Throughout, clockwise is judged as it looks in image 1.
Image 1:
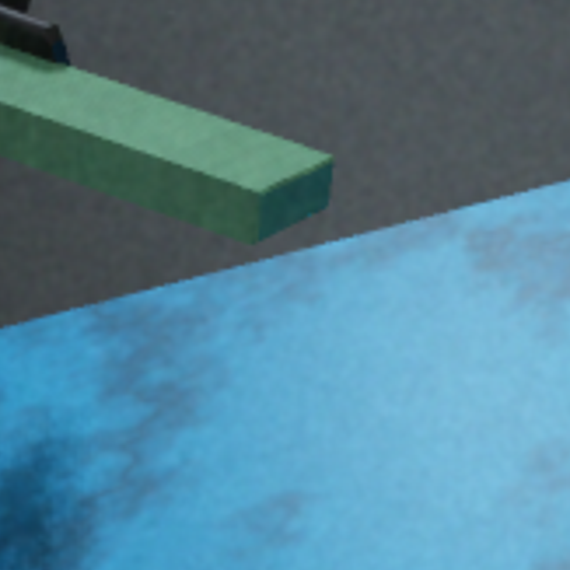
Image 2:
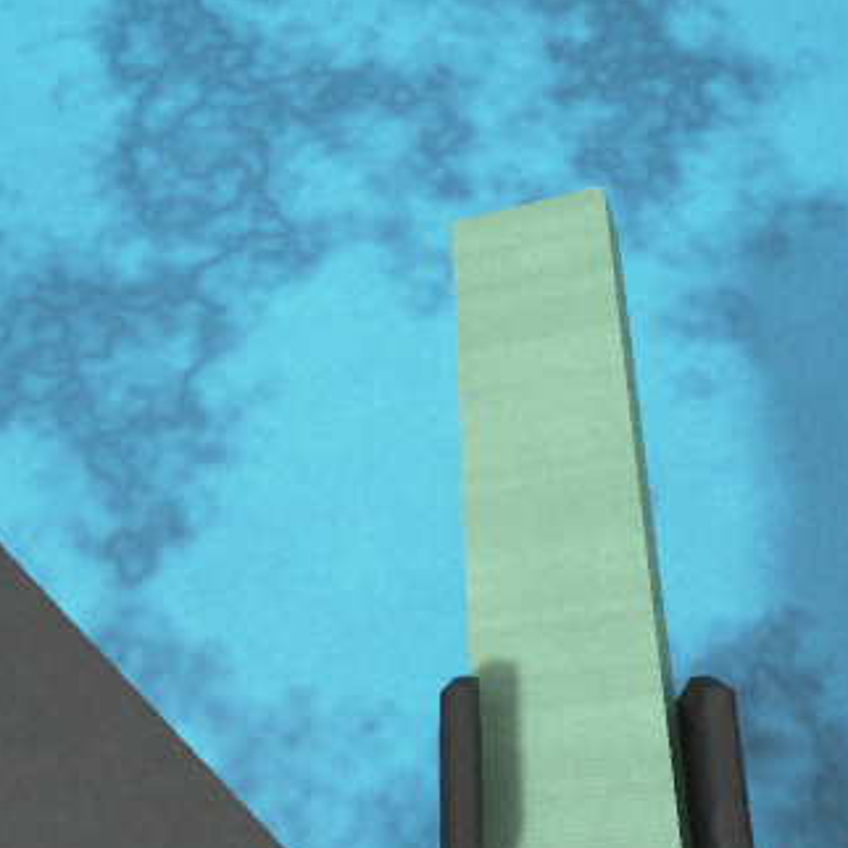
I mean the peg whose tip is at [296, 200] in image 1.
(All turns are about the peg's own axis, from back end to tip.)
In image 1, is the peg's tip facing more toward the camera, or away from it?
Toward
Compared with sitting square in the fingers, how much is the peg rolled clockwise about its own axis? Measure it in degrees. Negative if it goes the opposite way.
+19
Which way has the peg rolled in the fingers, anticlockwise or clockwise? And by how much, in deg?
19° clockwise
